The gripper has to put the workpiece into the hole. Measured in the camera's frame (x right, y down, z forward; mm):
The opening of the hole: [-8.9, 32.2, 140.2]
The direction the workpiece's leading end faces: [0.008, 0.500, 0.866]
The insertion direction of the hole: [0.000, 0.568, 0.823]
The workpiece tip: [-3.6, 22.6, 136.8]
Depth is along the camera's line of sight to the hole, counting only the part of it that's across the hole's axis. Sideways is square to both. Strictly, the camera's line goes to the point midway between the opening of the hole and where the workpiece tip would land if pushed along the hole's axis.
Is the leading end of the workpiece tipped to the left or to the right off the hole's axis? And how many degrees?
1.0° right
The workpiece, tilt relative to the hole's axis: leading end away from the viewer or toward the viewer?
away
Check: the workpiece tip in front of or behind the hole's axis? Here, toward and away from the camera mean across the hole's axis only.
behind
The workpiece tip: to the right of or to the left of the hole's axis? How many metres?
0.0060 m right
